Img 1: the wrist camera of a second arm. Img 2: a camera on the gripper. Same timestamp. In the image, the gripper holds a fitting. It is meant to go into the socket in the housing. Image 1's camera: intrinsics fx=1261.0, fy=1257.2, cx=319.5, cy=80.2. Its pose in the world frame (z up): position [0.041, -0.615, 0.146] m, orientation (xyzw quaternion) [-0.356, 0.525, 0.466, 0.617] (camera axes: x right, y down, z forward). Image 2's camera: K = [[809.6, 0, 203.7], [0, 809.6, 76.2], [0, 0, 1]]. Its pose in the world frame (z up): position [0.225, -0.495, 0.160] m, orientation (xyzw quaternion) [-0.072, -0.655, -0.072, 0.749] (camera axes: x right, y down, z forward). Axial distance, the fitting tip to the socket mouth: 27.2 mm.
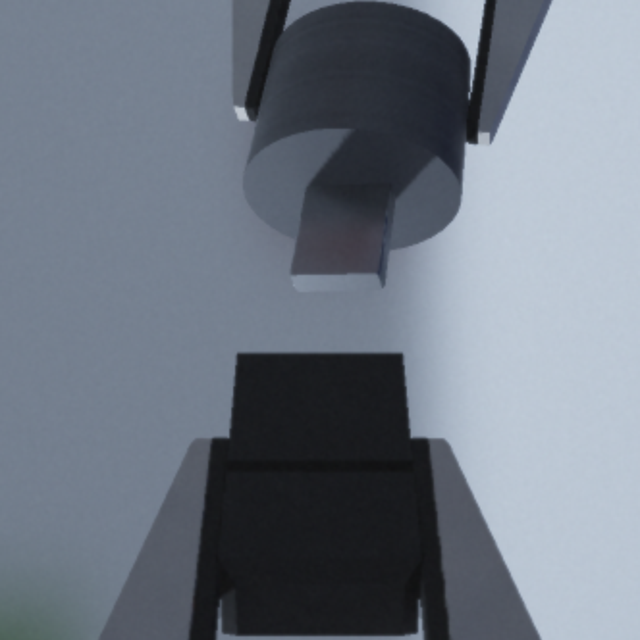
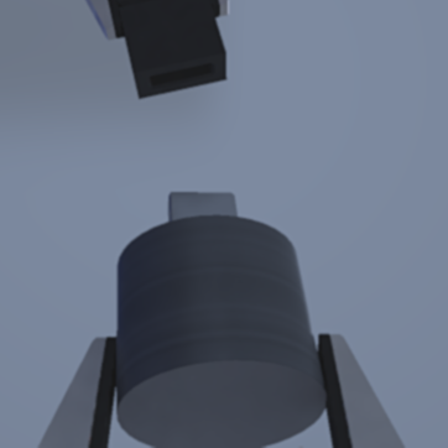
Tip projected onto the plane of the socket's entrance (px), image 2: (172, 88)
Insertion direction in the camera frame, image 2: [-0.24, -0.81, 0.53]
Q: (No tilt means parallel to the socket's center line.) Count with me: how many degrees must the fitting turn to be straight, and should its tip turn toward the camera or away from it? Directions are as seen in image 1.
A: 18 degrees, toward the camera.
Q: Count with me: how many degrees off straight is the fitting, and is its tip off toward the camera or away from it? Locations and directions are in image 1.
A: 18 degrees, away from the camera.
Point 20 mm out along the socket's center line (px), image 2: (203, 156)
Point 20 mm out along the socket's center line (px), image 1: (319, 289)
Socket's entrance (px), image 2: (181, 76)
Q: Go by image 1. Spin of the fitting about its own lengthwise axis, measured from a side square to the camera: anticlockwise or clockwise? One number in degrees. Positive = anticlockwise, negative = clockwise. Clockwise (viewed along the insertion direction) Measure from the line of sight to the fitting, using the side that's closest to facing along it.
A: -17
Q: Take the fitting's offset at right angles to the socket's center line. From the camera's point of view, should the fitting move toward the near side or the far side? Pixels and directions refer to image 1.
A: Toward the near side.
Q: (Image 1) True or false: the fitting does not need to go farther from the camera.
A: True
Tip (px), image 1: (336, 282)
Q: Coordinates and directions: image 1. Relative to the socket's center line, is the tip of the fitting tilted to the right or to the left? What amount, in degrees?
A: Left, 8 degrees
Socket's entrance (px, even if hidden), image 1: (319, 387)
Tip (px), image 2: (200, 198)
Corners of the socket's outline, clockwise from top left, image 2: (150, 77), (212, 64), (212, 75), (151, 88)
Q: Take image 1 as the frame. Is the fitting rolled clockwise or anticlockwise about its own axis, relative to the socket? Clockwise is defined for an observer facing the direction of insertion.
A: Clockwise
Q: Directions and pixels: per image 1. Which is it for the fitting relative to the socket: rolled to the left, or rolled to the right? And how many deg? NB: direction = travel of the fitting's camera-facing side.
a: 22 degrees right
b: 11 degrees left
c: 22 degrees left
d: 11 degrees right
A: b
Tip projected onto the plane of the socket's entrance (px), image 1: (339, 413)
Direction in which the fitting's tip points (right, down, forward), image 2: [-0.08, -0.63, 0.77]
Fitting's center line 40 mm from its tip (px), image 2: (219, 380)
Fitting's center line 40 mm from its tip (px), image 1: (367, 87)
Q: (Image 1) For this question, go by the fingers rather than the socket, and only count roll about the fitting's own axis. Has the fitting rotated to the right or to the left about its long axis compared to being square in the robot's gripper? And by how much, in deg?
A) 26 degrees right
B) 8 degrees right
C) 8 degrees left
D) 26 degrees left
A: C
